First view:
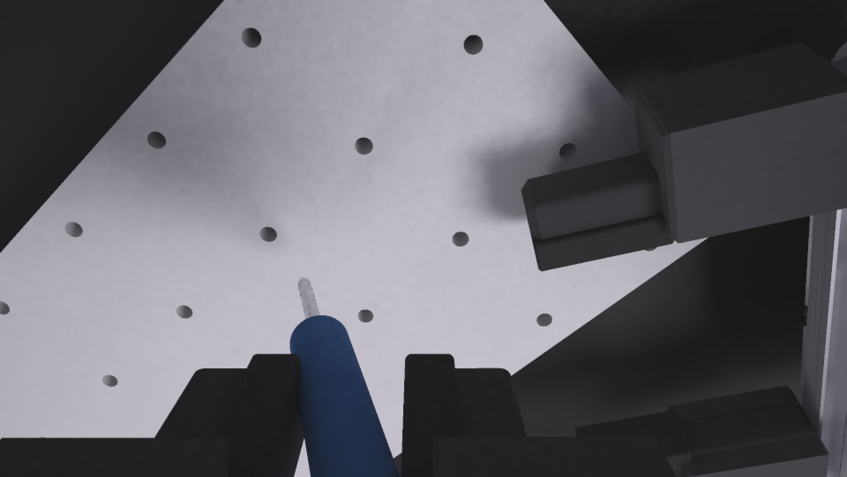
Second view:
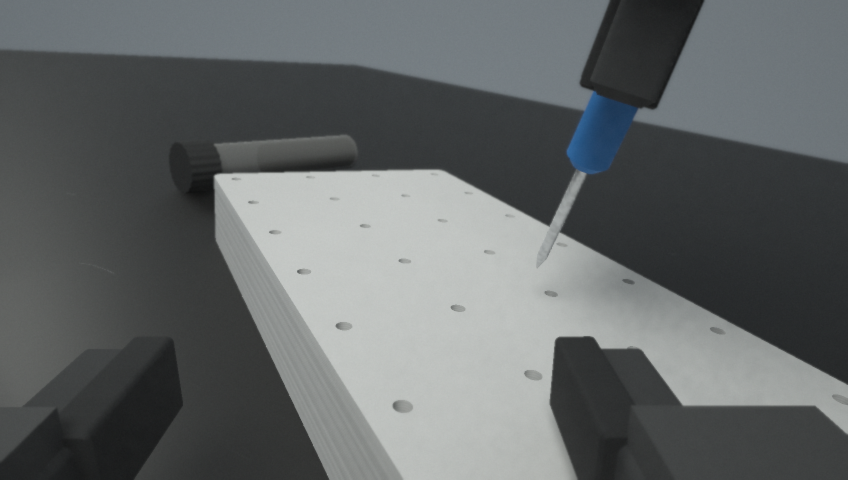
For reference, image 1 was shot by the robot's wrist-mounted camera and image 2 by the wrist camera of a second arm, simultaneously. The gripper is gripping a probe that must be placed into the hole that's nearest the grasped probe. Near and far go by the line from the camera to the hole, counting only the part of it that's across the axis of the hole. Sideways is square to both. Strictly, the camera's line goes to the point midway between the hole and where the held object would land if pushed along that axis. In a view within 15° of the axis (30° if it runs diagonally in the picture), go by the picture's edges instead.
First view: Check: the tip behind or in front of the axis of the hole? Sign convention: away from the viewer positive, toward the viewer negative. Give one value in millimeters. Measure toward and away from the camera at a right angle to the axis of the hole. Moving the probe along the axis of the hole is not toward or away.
+1.5
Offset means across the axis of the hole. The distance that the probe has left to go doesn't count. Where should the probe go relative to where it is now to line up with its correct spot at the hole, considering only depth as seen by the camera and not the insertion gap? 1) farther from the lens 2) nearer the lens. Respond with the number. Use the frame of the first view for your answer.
2
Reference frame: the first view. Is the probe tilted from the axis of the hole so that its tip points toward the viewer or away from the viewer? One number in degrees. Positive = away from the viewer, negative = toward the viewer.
+16
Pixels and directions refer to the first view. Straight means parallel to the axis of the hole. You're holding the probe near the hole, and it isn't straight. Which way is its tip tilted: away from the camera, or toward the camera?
away
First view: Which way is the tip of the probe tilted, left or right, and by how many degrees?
Left, 9 degrees
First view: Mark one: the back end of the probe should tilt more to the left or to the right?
left
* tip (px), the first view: [302, 277]
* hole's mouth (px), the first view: [268, 234]
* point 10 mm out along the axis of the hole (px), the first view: [258, 258]
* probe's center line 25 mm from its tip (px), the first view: [315, 326]
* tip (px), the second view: [536, 268]
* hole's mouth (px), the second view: [551, 293]
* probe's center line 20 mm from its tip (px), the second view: [567, 201]
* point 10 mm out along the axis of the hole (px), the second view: [558, 258]
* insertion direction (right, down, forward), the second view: [-0.11, 0.93, 0.35]
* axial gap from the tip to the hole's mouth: 9.5 mm
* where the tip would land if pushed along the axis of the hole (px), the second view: [529, 302]
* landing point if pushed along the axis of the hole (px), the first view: [309, 254]
